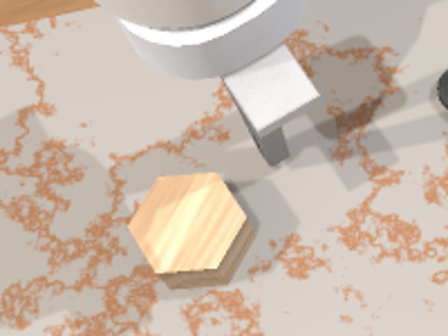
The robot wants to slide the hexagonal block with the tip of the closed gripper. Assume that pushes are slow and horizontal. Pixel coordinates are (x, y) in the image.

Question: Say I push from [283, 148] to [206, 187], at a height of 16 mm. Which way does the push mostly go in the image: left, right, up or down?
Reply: left

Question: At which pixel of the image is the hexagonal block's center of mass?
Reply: [193, 231]

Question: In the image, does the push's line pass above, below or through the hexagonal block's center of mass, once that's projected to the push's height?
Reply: Above it

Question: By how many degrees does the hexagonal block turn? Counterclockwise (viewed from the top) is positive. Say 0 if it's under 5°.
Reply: 9
